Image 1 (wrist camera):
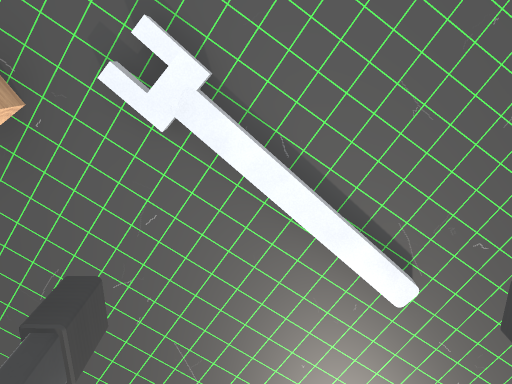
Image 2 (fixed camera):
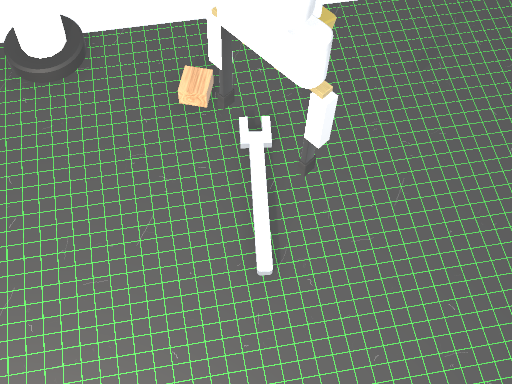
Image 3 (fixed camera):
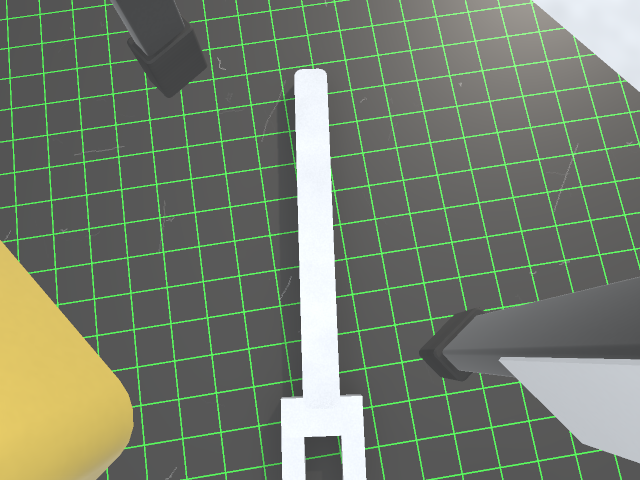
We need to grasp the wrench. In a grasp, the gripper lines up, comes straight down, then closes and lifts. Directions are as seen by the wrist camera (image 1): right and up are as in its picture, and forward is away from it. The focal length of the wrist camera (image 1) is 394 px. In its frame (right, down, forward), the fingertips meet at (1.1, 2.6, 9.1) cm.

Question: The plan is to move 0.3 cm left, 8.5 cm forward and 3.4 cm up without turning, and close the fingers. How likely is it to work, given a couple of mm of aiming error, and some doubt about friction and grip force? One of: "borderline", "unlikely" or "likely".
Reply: unlikely

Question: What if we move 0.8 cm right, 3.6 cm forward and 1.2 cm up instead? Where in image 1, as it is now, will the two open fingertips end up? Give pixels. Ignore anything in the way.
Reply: (173, 233) and (459, 234)

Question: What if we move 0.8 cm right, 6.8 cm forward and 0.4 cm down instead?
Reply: (190, 265) and (419, 266)
